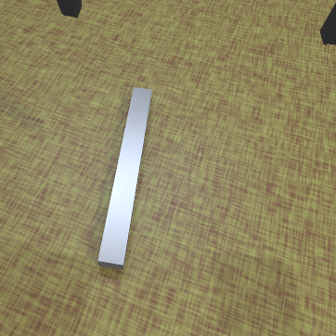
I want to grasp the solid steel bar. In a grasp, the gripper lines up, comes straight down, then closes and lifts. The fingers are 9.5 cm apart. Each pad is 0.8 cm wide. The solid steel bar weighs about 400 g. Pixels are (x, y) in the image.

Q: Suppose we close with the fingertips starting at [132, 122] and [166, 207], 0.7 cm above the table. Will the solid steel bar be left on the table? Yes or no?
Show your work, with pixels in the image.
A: Way in: a finger hits the solid steel bar at [136, 116].
Answer: Yes
